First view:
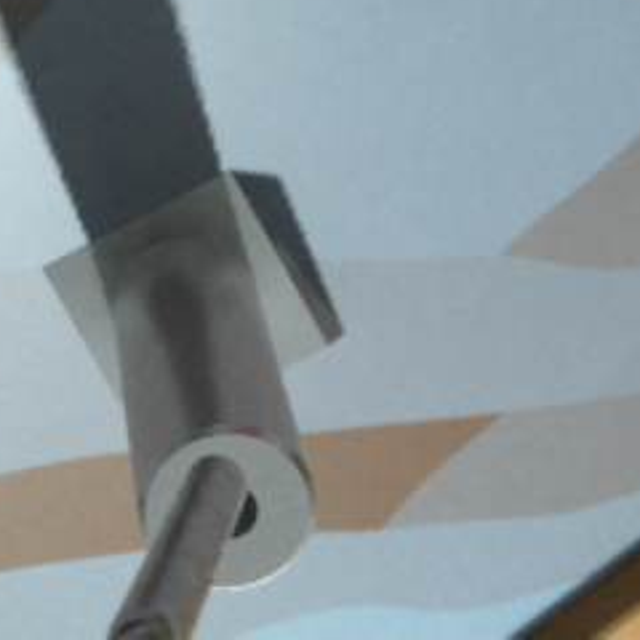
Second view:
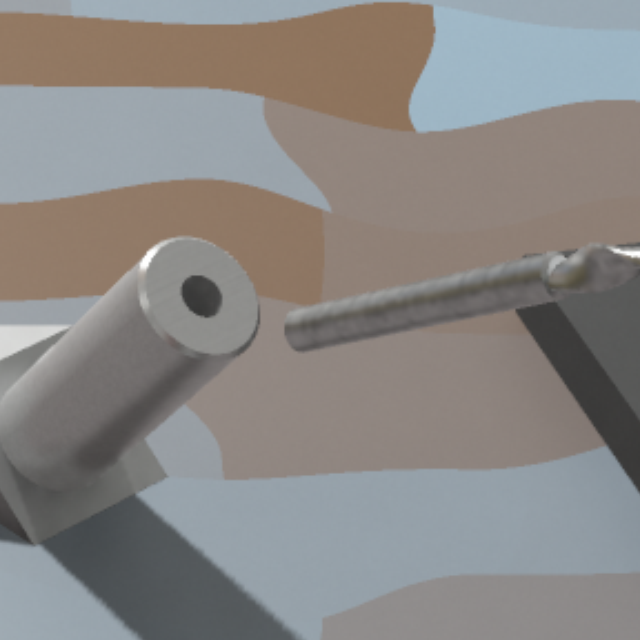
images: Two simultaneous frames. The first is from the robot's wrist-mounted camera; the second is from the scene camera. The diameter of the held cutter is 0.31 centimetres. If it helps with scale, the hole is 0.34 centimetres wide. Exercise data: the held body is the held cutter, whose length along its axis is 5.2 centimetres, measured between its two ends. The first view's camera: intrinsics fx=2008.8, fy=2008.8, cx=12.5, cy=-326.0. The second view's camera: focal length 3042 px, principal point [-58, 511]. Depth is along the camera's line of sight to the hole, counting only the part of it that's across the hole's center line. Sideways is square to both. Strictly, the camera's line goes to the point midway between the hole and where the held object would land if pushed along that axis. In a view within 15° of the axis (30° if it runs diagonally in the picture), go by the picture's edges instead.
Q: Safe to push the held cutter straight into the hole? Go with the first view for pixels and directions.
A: No. Swing the held cutter's rear end 10° to the right and 17° away from the viewer, pivoting on its leading end. Move the held cutter 7.1 mm away from the viewer. Then slide it straight in.
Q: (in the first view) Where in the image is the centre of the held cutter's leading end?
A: [217, 484]
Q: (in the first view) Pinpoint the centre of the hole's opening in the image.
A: [227, 511]
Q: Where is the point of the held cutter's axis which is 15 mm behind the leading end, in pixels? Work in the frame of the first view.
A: [174, 580]
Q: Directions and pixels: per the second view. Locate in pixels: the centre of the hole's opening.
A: [202, 296]
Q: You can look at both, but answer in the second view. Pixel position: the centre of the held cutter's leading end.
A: [297, 331]
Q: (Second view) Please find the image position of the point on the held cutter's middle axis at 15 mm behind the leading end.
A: [459, 296]
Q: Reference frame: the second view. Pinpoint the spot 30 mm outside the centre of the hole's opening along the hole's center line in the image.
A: [424, 89]
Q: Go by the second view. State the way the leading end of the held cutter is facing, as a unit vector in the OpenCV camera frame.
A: [-0.61, 0.10, 0.79]
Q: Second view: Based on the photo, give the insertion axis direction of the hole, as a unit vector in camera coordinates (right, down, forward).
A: [-0.40, 0.38, 0.84]
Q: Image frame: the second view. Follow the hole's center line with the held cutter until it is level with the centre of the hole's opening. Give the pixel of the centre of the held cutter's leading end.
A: [234, 385]
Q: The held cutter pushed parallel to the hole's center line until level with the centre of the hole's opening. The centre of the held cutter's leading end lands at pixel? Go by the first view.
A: [199, 395]
